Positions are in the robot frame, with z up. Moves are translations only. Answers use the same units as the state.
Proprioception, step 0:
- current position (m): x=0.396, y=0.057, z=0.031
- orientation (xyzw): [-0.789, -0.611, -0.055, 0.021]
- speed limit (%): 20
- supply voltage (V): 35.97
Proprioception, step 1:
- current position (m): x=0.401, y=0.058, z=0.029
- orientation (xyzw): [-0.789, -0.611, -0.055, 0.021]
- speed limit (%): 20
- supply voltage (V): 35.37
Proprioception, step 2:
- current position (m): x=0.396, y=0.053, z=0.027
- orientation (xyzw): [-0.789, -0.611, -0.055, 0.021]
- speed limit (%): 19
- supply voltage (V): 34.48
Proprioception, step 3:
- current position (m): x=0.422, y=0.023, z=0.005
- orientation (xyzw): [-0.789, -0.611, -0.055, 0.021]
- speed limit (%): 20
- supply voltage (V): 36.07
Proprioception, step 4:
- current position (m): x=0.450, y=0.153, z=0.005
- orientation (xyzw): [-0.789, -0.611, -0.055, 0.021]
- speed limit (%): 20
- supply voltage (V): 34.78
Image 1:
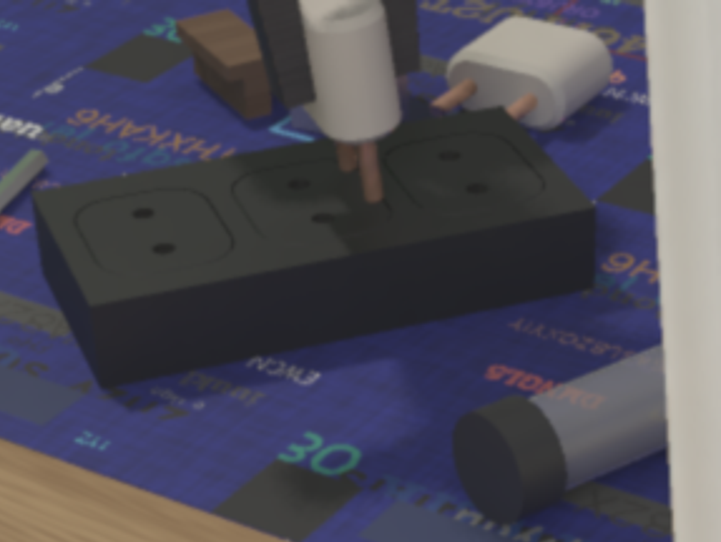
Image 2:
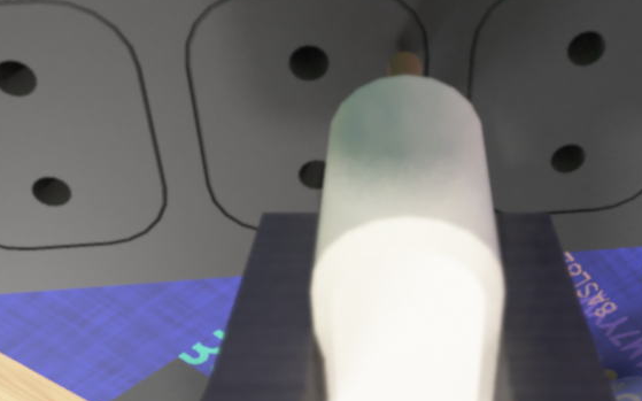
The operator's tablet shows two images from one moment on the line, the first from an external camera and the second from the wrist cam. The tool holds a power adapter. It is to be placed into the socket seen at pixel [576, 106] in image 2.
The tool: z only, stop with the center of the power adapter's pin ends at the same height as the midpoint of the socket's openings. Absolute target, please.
x=0.450, y=0.153, z=0.003
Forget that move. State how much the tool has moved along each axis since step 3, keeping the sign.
x=0.028, y=0.130, z=0.000
